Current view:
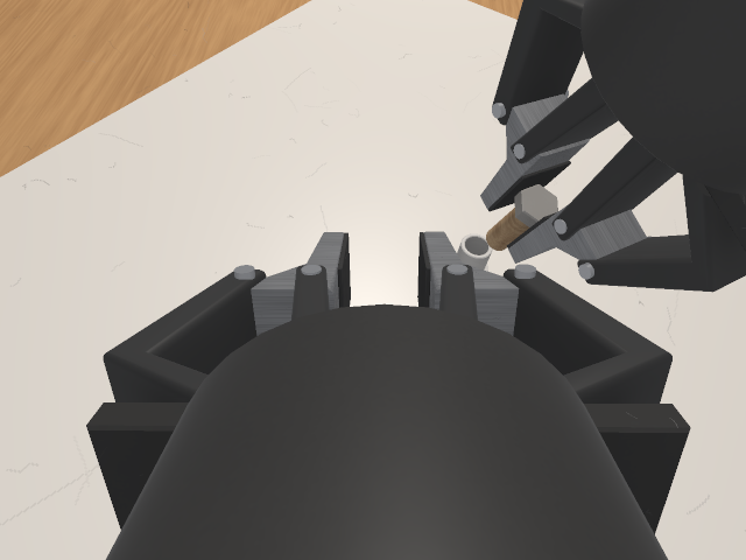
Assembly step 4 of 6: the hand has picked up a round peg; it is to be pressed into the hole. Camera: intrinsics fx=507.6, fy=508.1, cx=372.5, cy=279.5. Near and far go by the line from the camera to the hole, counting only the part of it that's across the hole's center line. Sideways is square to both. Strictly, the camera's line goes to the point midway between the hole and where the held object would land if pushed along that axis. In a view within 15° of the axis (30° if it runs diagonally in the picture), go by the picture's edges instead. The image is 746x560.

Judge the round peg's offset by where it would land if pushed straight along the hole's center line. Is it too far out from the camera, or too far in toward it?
Too far in toward the camera, 2 mm.
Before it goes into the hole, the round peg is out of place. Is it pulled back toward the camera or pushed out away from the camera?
Pulled back
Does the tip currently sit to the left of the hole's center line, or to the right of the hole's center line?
right
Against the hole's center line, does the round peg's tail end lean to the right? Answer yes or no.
yes
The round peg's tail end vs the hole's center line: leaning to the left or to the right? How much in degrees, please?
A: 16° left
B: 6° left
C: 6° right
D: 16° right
D
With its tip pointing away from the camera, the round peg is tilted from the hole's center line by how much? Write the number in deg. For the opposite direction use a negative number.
12
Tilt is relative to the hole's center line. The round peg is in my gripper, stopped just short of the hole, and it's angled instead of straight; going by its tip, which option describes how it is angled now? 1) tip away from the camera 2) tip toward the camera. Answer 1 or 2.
1
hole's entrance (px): (476, 245)
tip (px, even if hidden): (495, 240)
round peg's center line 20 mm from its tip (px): (521, 219)
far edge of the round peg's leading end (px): (498, 234)
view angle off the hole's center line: 43°
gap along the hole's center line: 9 mm
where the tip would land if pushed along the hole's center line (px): (489, 254)
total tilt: 19°
